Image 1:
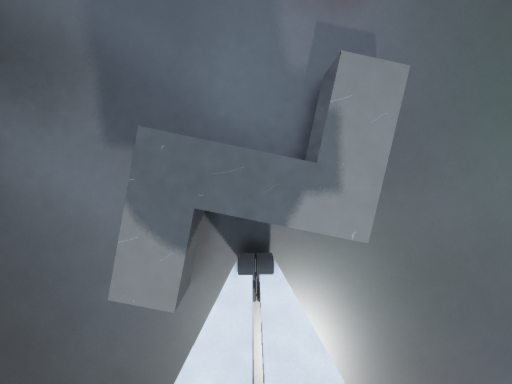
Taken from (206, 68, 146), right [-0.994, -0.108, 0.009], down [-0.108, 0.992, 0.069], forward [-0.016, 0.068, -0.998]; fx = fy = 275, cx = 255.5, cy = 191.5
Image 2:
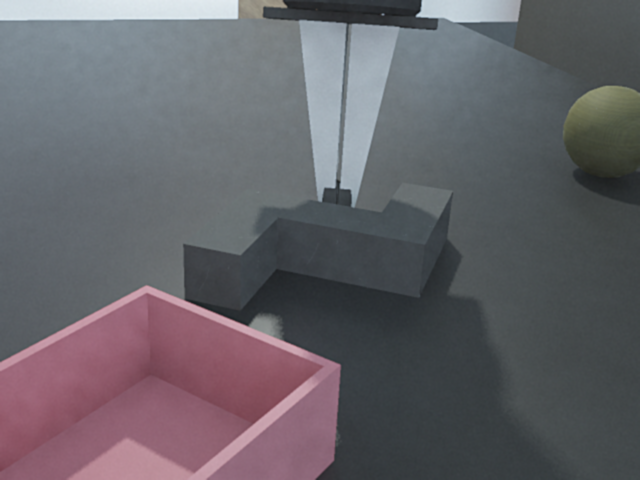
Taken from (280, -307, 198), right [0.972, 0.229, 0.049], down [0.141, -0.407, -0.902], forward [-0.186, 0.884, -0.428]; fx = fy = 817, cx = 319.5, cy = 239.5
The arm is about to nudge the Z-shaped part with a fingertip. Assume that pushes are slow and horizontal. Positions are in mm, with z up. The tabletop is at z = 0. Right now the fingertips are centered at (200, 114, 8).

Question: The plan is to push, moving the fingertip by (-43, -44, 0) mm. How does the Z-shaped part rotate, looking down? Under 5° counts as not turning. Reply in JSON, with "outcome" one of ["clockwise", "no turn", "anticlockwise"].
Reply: {"outcome": "anticlockwise"}
